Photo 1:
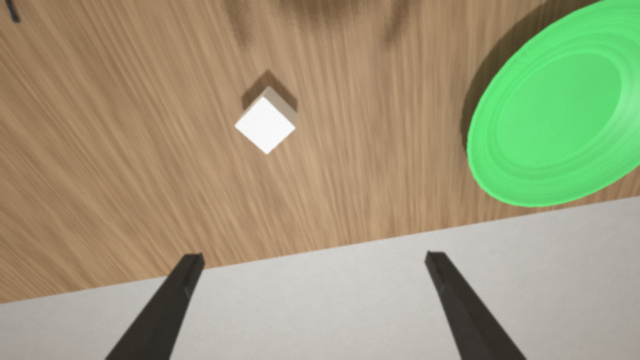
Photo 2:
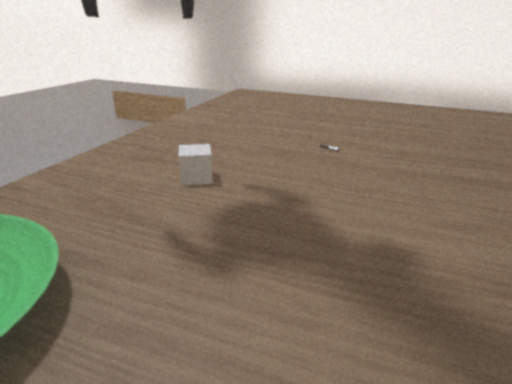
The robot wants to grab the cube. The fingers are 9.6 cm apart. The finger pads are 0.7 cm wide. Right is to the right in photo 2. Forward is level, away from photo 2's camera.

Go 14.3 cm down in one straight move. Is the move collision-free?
No.
